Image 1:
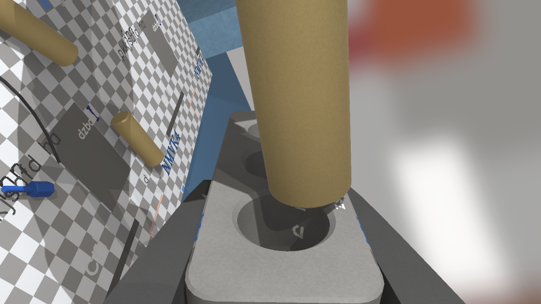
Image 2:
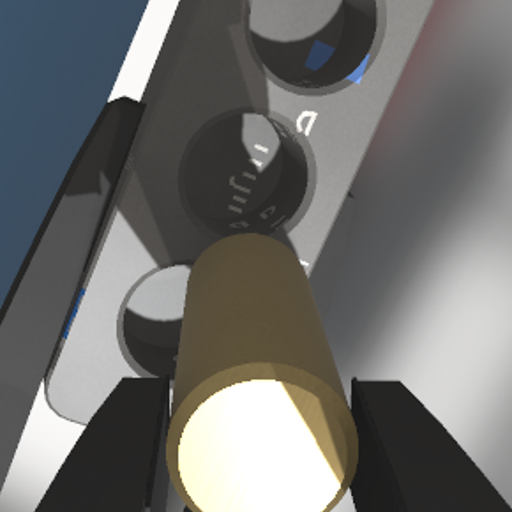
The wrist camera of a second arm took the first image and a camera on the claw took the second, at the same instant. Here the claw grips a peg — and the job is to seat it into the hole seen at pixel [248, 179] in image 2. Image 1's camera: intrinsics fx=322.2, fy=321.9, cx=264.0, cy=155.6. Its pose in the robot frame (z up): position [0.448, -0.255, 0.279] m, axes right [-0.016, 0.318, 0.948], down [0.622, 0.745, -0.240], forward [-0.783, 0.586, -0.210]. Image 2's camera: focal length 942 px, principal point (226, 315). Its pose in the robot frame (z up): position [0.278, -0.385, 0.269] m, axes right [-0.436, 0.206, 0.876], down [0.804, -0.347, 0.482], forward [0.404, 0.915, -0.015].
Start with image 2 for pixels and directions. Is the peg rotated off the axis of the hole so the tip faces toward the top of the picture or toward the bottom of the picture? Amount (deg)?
Down, 1°
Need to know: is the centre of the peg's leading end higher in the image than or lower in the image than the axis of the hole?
Lower
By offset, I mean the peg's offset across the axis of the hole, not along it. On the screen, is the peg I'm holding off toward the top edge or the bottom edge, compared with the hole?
bottom
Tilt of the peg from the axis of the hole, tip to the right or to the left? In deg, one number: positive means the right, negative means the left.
+11
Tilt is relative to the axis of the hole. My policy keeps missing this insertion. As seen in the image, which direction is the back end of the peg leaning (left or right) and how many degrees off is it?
Left, 11 degrees
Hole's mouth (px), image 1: (278, 160)
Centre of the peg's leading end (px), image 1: (309, 185)
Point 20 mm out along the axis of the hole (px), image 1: (280, 116)
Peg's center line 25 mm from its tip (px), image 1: (303, 123)
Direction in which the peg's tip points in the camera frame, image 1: [0.15, 0.85, 0.50]
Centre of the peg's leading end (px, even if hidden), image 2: (247, 291)
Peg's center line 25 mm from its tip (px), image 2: (250, 323)
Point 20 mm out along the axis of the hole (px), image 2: (268, 195)
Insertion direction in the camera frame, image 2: [-0.19, -0.31, 0.93]
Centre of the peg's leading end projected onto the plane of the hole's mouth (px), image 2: (245, 287)
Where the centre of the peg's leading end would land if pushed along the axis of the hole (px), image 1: (309, 191)
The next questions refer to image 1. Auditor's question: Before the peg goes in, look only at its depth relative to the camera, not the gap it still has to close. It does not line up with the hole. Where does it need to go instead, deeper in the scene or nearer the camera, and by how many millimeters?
Deeper in the scene, 23.3 mm
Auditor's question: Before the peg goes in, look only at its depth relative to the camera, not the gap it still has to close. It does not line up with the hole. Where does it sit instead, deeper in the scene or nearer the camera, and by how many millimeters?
Nearer the camera, 23.3 mm
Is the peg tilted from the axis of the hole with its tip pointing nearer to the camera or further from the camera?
Further
